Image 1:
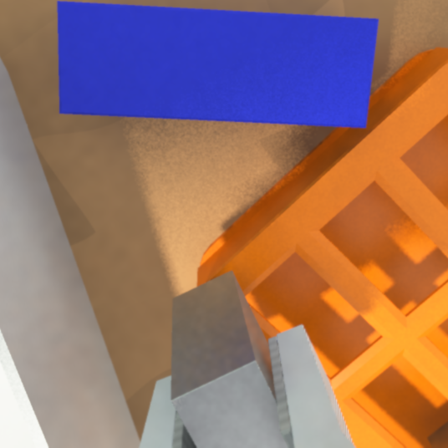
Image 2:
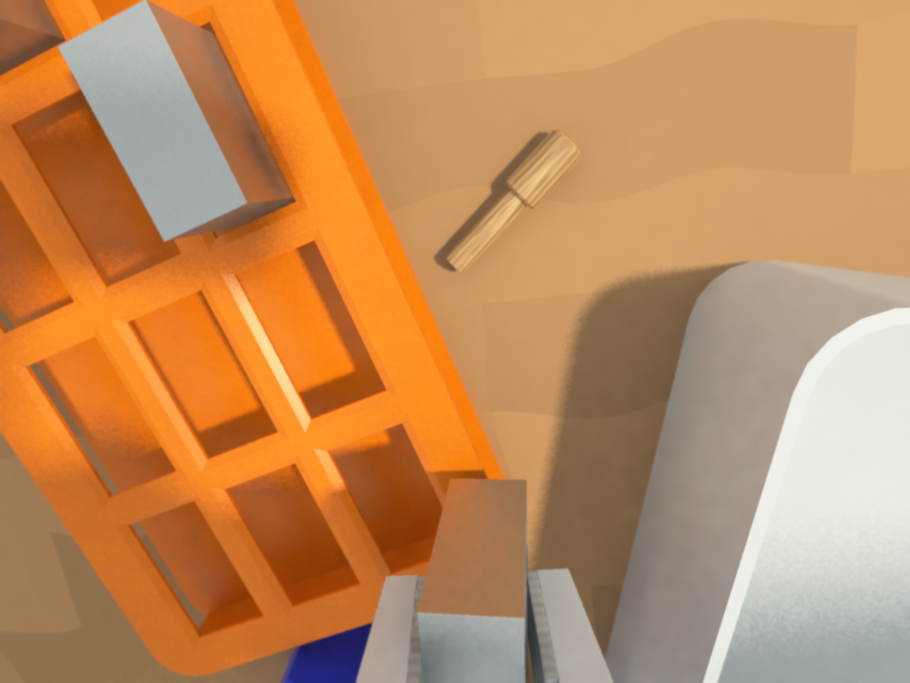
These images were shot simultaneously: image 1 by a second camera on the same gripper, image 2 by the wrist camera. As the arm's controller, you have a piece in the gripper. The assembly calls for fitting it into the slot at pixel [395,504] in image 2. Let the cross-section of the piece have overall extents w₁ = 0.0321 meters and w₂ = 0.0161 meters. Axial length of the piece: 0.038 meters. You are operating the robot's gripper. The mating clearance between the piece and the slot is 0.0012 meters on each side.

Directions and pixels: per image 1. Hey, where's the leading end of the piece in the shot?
[229, 337]
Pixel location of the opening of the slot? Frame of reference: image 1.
[314, 320]
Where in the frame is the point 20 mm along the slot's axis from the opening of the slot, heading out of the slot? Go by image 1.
[333, 370]
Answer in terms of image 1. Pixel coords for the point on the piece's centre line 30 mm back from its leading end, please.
[245, 421]
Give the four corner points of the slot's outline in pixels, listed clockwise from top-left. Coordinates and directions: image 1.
[242, 300], [295, 253], [384, 338], [332, 382]
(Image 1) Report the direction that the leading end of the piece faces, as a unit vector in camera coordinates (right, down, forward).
[-0.09, -0.17, 0.98]
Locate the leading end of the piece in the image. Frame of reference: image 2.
[490, 543]
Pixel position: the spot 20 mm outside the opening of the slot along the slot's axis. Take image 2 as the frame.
[380, 561]
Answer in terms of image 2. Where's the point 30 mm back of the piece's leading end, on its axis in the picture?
[479, 655]
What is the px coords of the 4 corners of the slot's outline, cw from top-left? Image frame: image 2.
[325, 453], [401, 424], [463, 553], [390, 577]
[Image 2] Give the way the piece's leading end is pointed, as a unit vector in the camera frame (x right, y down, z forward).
[0.12, -0.31, 0.94]
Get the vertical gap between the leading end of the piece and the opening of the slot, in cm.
0.41 cm
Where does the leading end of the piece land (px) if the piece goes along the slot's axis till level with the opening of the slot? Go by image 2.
[490, 531]
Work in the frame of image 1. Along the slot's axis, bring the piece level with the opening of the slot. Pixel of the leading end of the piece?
[228, 328]
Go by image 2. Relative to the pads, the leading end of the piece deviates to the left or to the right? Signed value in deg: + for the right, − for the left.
7
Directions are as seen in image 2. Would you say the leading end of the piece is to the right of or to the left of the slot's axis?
right
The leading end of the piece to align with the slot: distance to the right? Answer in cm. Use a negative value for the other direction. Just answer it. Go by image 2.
-2.19
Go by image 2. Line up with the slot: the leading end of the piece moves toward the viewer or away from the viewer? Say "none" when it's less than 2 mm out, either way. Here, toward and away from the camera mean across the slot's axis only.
toward
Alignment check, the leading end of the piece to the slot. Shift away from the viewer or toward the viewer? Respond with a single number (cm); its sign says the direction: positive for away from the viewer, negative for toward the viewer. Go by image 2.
-0.40
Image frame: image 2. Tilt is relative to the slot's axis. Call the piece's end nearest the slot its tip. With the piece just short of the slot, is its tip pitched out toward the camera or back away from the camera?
Out toward the camera
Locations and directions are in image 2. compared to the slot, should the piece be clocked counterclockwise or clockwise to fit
counterclockwise
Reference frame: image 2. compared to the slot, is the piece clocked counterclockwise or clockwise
clockwise
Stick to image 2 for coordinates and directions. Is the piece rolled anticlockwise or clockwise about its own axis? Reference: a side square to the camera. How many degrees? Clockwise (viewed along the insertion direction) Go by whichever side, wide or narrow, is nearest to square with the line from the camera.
anticlockwise, 7°
